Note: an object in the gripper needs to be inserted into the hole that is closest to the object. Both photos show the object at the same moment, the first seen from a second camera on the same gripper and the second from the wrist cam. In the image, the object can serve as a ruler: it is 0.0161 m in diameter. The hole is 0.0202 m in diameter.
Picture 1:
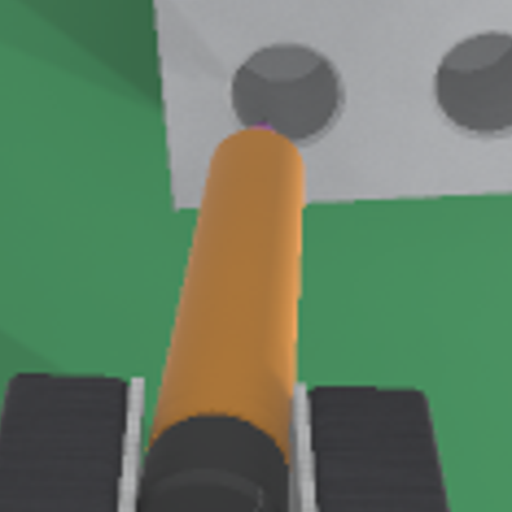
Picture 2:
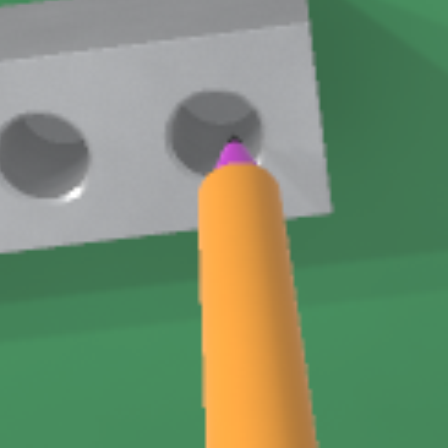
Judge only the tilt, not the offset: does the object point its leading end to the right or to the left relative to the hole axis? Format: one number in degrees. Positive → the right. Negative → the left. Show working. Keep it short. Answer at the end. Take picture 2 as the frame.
Leading end at (233, 138)
50 mm back along its center line: (246, 278)
If it were straight, that would be at (230, 257)
The difference has a component of 17.3 px to the right
At about 5.78 px/mm, that's 17.3 / 5.78 = 3.0 mm
Its back end leans asin(3.0 / 50) = 3° that way, so its leading end points to the left
Answer: -3
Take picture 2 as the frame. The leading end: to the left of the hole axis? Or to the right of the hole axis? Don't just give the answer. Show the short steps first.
Leading end at (233, 138), hole at (216, 138)
Gap along the axis ≈ 6.5 mm
Pushed straight in, it lands at (234, 125)
Its miss has a component of 16.9 px to the right
Scale that way ≈ 4.68 px/mm
Offset = 16.9 / 4.68 = 3.6 mm
Answer: right
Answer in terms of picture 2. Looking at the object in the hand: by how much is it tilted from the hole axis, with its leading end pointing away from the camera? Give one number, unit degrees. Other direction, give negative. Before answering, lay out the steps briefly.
Leading end at (233, 138)
50 mm back along its center line: (246, 278)
If it were straight, that would be at (230, 257)
The difference has a component of 20.5 px further from the camera
At about 4.99 px/mm, that's 20.5 / 4.99 = 4.1 mm
Its back end leans asin(4.1 / 50) = 5° that way, so its leading end points nearer to the camera
Answer: -5
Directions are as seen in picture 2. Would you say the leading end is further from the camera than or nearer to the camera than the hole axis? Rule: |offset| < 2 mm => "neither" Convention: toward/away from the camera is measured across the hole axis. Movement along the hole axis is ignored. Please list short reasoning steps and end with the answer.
Picture 2: leading end at (233, 138), hole at (216, 138)
Picture 1: leading end at (263, 124), hole at (284, 96)
Let g be the gap along the axis, d the offset away from picture 2's camera, and s the offset to the right in picture 2
s ≈ 3.6 mm
In picture 2 it looks -0.2 mm out along the axis: 0.41 g + 0.91 d - 0.02 s = -0.2
In picture 1 it looks 4.9 mm out along the axis: 0.41 g - 0.9 d - 0.16 s = 4.9
Solving: g = 6.6 mm, d = -3.1 mm
Answer: nearer
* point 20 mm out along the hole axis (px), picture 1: (286, 143)
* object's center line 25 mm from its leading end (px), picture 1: (256, 175)
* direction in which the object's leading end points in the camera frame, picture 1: [0.07, -0.31, 0.95]
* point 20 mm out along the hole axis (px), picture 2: (214, 179)
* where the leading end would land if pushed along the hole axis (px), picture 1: (263, 109)
